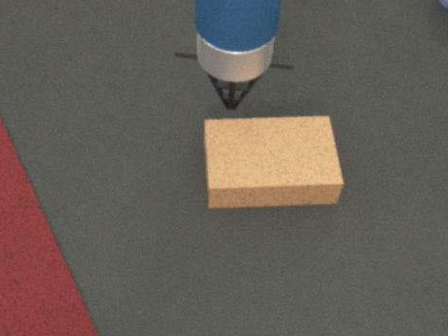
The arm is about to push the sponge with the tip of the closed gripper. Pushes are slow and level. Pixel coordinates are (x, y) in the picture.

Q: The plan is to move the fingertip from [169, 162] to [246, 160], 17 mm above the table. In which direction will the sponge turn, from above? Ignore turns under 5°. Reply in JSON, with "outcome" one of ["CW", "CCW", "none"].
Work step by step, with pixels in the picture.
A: In the picture, it goes mostly right.
The center of mass is at [269, 161].
The push's line passes through the center of mass.
Pushing right, through the center of mass, slides it with almost no turn.
Answer: {"outcome": "none"}
